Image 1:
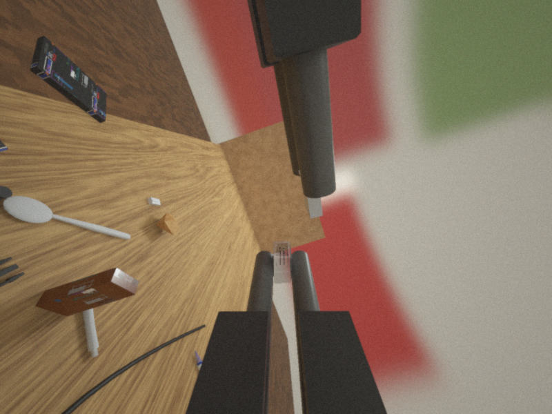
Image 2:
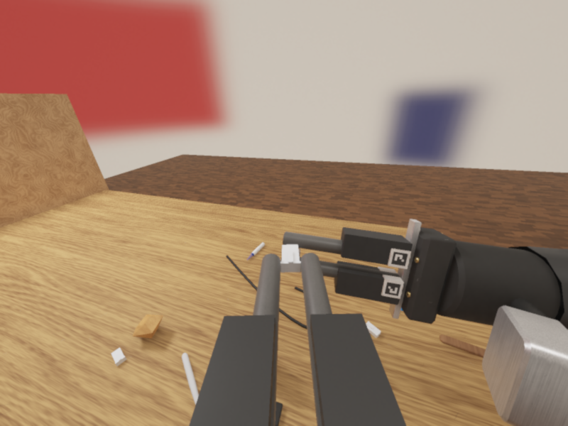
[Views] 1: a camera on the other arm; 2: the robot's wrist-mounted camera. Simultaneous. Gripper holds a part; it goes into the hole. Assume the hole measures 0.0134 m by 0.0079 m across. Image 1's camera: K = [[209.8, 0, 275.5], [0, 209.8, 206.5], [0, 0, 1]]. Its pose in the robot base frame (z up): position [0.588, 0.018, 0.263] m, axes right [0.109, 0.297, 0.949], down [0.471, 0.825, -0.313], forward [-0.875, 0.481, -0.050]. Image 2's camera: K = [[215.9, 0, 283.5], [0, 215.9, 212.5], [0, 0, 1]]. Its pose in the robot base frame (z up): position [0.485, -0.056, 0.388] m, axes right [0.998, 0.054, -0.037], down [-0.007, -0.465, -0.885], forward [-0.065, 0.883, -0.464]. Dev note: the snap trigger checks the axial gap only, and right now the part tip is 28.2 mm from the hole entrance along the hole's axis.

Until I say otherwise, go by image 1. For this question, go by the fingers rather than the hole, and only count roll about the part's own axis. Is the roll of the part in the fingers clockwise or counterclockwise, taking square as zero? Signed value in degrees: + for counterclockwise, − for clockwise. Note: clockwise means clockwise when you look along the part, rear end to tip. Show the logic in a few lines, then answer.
Across its tip, its midline runs from (307, 213) to (319, 210)
Square in the fingers, that would run from (307, 213) to (319, 210)
So it's rolled about 0°
Answer: 0

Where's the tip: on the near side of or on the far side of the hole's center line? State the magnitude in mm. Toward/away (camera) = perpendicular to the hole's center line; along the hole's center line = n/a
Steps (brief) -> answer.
Image 1: tip at (313, 211), hole at (282, 249)
Image 2: tip at (290, 248), hole at (290, 257)
Let g be the gap along the axis, d the offset away from image 1's camera, and s the offset to the right in image 1
s ≈ 19.7 mm
In image 1 it looks 22.9 mm out along the axis: 0.77 g + 0.64 d - 0.06 s = 22.9
In image 2 it looks -1.1 mm across the axis (right is positive): -0.99 d + 0.13 s = -1.1
Solving: g = 28.2 mm, d = 3.7 mm
Answer: far side, 3.7 mm

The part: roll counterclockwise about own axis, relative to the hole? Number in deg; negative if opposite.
6

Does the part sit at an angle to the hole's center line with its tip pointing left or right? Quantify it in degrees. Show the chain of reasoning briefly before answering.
Tip at (313, 211)
10 mm back along its center line: (311, 198)
If it were straight, that would be at (314, 197)
The difference has a component of 3.0 px left
At about 1.69 px/mm, that's 3.0 / 1.69 = 1.8 mm
Its rear end leans asin(1.8 / 10) = 10° that way, so its tip points right
Answer: right, 10°

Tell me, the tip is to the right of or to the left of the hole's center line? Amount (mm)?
right, 19.7 mm

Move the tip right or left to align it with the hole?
left

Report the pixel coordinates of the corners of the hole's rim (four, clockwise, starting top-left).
(276, 243), (287, 243), (288, 255), (276, 256)

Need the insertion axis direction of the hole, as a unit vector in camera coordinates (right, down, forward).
[0.02, 0.88, 0.48]

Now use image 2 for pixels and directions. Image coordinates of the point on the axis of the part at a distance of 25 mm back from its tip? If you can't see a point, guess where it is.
(290, 266)

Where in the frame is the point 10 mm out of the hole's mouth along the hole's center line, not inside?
(290, 261)

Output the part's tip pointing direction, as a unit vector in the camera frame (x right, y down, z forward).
[0.01, -0.39, 0.92]

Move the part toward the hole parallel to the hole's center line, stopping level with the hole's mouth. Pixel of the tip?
(291, 237)

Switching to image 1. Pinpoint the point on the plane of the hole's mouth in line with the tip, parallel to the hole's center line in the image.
(311, 247)

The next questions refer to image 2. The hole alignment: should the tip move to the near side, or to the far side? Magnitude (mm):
far side, 20.0 mm

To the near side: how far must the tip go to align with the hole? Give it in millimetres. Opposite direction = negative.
-20.0
